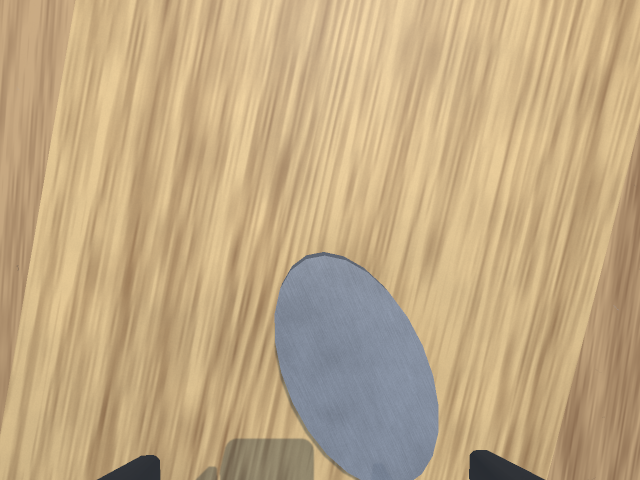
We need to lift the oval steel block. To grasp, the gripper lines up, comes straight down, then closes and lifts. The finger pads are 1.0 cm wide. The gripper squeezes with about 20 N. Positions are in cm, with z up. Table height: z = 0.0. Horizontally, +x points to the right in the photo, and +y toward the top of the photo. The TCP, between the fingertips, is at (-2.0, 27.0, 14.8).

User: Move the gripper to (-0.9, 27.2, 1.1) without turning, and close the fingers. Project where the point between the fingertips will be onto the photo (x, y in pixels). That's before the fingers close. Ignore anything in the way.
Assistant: (334, 324)

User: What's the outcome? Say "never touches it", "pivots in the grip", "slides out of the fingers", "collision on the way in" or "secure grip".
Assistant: collision on the way in
